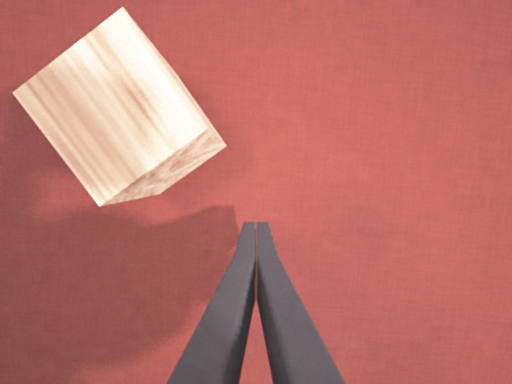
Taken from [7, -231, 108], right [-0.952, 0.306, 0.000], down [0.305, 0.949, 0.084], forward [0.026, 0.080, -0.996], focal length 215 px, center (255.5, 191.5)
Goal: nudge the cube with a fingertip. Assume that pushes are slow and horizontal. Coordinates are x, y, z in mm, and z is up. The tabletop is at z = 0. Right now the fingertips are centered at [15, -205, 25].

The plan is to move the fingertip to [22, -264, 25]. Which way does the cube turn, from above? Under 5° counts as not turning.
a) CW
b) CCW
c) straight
b
